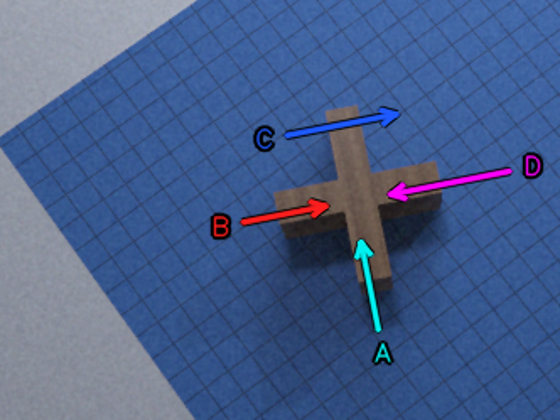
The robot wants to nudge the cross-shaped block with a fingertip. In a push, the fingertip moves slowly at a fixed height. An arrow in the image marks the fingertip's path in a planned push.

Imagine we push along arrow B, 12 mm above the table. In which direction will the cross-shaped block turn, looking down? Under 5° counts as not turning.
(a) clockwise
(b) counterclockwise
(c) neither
c

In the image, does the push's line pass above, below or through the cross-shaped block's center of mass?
Through it

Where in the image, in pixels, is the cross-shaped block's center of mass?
(359, 200)
